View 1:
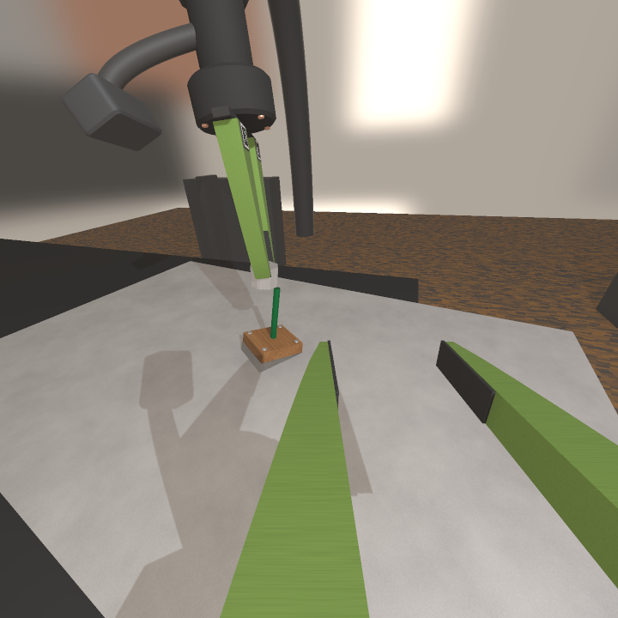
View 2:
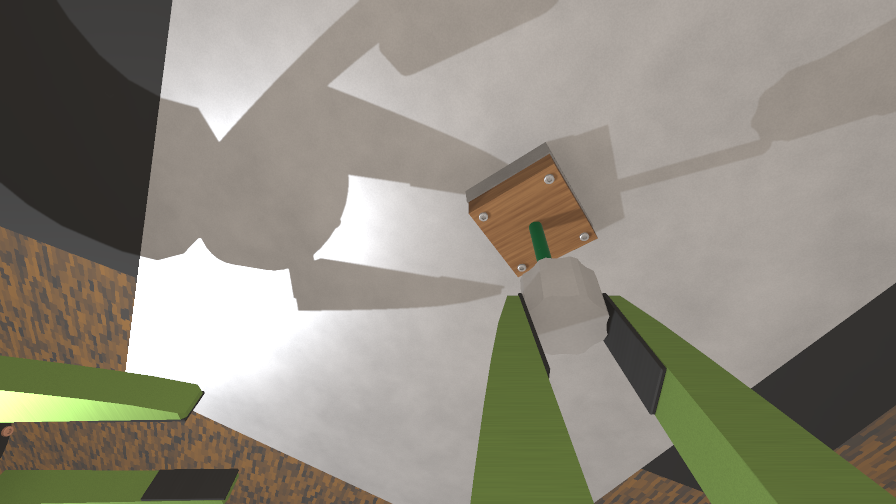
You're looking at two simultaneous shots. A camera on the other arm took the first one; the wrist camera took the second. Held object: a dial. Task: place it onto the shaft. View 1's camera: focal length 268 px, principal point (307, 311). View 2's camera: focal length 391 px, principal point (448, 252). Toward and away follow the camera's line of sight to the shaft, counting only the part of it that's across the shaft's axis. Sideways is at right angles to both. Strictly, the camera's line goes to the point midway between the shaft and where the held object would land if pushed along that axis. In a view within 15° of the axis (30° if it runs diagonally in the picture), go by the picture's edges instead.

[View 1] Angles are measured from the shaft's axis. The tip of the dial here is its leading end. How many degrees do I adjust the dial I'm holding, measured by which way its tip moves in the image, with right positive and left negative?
-2.3°
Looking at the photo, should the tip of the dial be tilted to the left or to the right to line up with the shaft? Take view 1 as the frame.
To the left.
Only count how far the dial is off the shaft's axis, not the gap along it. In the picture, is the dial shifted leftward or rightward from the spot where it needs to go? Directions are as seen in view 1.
It's shifted leftward.
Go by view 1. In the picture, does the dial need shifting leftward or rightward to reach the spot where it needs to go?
It needs shifting rightward.
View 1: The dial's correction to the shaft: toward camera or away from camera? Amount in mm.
Away from camera, 1.0 mm.
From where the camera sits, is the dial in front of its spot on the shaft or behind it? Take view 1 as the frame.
in front
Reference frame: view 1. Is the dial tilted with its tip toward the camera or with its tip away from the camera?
It's tilted 3.9° with its tip away from the camera.
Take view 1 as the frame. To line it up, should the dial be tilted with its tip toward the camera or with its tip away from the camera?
Tilt it 3.9° with its tip toward the camera.
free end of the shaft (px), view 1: (277, 288)
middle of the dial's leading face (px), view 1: (264, 284)
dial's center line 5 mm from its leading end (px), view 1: (264, 280)
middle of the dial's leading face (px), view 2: (557, 286)
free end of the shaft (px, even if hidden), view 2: (556, 306)
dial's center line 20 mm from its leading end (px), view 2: (564, 324)
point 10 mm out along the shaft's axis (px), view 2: (561, 325)
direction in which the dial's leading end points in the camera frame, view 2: [0.11, -0.56, 0.82]
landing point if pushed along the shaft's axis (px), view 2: (555, 281)
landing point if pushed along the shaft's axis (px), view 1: (264, 287)
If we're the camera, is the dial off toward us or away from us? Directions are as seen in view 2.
toward us
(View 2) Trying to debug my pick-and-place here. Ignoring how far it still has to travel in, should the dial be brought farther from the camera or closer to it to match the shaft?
Farther
